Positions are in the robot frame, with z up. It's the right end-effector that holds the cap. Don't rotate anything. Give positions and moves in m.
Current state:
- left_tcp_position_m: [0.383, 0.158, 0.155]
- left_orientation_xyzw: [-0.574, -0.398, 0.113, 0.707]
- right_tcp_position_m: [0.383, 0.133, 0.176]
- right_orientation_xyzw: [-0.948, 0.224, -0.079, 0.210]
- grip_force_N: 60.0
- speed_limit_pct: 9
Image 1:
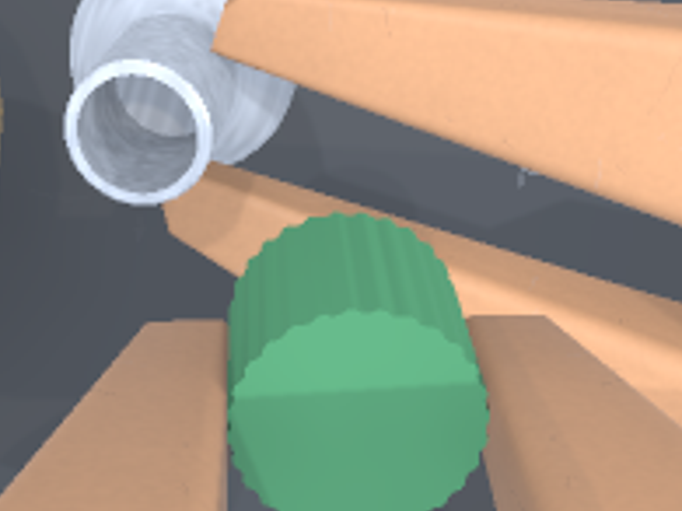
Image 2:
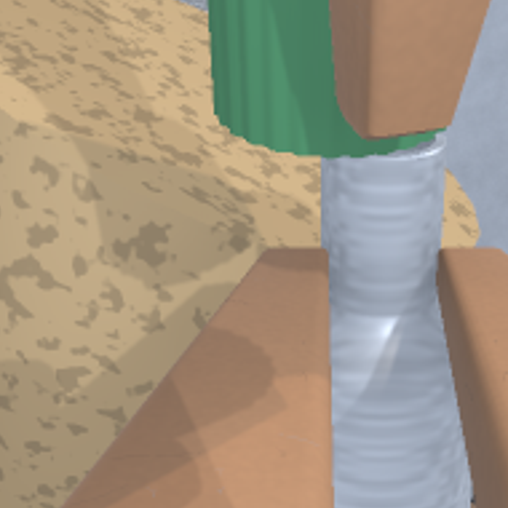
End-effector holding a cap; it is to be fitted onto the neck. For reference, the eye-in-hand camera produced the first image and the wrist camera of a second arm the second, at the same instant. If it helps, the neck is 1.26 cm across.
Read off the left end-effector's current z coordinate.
0.155 m
